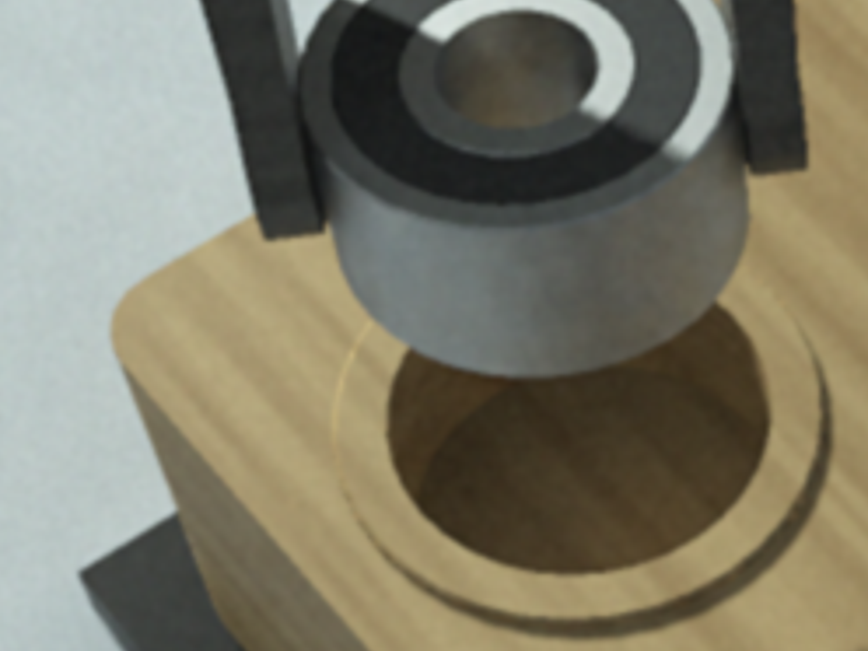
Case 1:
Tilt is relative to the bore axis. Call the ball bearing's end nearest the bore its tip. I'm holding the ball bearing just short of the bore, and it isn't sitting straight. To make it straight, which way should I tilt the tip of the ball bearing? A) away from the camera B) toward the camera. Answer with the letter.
A
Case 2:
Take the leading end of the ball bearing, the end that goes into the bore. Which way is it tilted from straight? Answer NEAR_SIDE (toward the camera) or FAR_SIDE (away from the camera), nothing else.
NEAR_SIDE
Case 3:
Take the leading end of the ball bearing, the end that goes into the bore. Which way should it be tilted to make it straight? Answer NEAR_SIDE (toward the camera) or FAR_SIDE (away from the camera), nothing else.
FAR_SIDE
